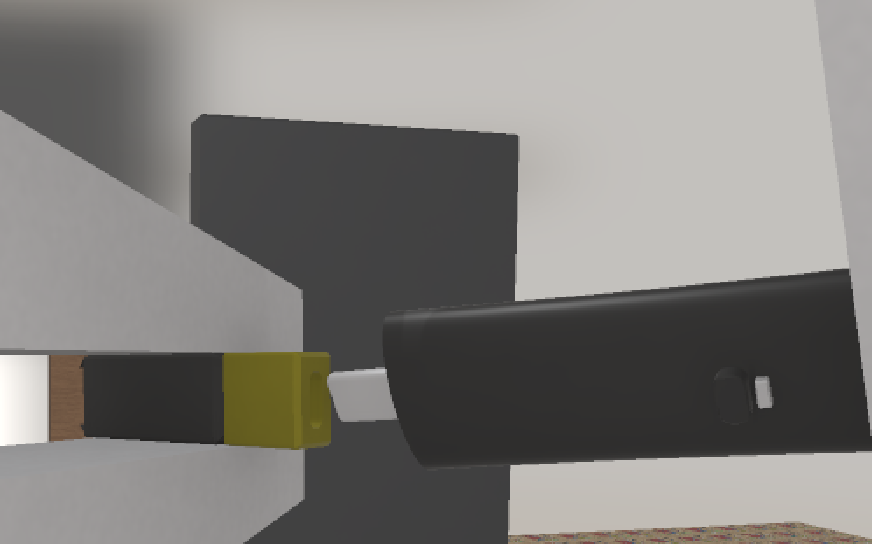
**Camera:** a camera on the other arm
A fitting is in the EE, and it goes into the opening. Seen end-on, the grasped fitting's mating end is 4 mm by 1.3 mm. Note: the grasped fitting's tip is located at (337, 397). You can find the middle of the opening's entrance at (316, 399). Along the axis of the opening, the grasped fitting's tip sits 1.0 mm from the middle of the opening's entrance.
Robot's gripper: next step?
Swing the fitting's back end 4° toward the bottom of the picture and 4° to the near side, pivoting on its leading end. Roll it 27° clockwise, as seen from its back end. Move the fitting 0.001 m to the near side. Then guide it straight in.
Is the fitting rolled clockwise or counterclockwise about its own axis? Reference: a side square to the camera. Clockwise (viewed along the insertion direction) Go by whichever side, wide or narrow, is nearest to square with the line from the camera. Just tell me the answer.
counterclockwise
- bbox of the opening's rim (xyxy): [309, 370, 322, 428]
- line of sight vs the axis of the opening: 54°
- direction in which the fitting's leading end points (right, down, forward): [-0.79, 0.06, 0.61]
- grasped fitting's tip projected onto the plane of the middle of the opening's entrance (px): (326, 397)
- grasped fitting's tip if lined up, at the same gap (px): (327, 399)
